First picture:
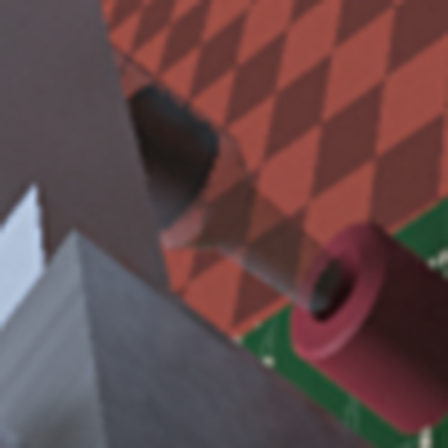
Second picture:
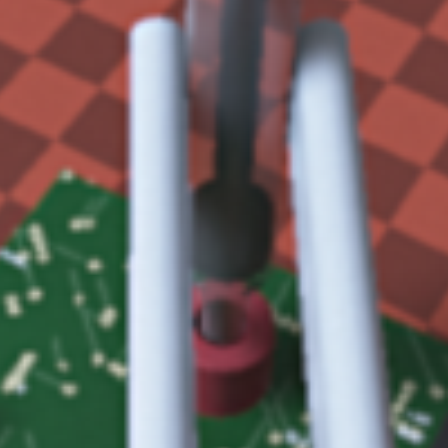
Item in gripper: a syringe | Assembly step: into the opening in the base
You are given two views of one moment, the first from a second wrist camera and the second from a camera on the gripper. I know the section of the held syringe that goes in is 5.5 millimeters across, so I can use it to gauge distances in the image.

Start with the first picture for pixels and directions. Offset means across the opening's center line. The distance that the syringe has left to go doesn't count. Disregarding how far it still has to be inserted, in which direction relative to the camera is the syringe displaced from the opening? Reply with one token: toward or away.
toward
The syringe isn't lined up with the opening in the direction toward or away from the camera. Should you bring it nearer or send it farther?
Farther
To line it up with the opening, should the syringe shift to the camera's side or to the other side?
the other side
